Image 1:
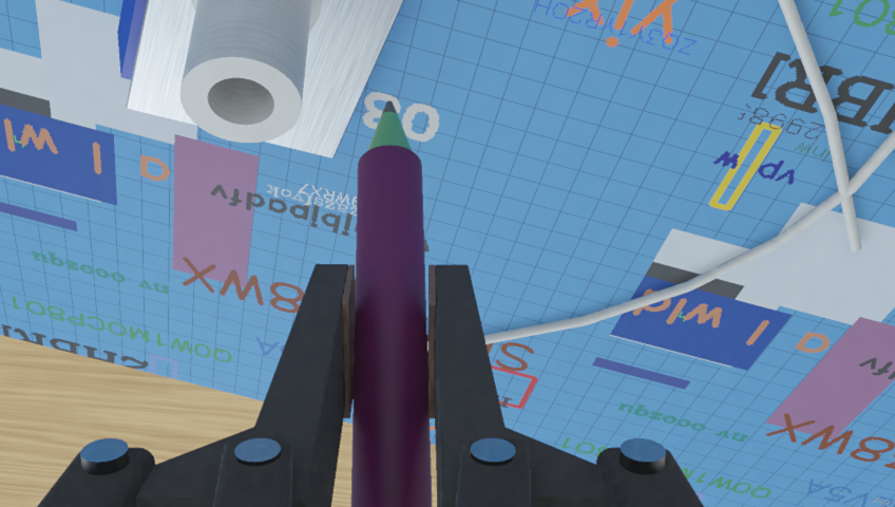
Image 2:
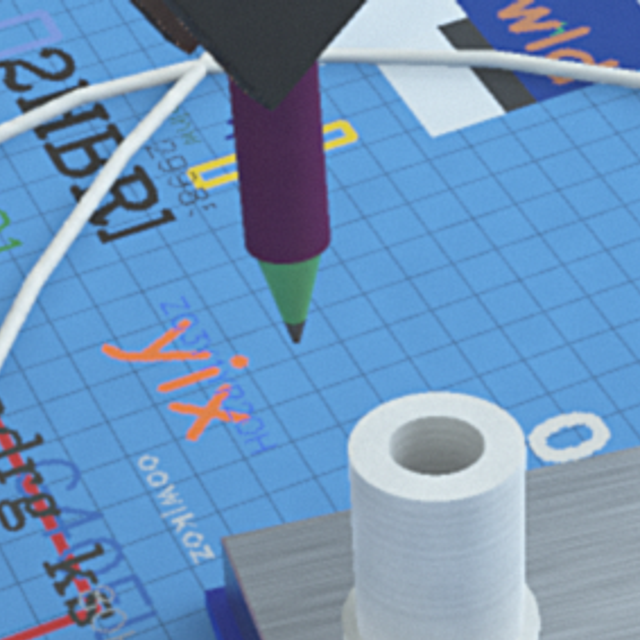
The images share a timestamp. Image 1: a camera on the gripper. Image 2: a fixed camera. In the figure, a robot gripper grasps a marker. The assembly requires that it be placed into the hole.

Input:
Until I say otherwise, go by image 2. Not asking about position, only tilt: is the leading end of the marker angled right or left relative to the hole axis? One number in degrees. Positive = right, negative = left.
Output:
1
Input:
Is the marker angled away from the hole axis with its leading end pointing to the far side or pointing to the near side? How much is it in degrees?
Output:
1 degree to the near side
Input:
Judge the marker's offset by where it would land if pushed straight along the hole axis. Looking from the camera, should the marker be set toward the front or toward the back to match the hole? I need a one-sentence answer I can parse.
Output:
It should be set toward the front.
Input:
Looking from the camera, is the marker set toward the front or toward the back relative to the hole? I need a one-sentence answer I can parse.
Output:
It is set toward the back.
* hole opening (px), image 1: (241, 101)
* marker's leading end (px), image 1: (389, 102)
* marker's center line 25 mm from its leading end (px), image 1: (390, 206)
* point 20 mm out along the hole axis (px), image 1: (229, 183)
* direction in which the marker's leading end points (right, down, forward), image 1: [-0.04, -0.80, 0.60]
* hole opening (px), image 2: (436, 445)
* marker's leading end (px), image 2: (296, 341)
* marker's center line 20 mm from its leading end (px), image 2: (285, 213)
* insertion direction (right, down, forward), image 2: [0.07, 0.77, 0.64]
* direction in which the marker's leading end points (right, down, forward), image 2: [0.09, 0.77, 0.63]
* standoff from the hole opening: 1.9 mm
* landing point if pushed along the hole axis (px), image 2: (297, 352)
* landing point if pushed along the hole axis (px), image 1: (389, 95)
